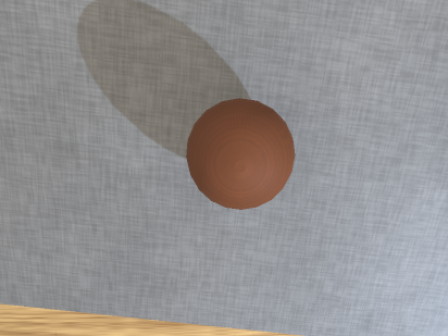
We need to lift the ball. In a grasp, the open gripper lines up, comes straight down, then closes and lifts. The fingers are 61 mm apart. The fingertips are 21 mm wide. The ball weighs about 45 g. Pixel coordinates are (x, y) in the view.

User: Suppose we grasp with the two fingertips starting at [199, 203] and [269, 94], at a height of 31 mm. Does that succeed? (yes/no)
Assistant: yes
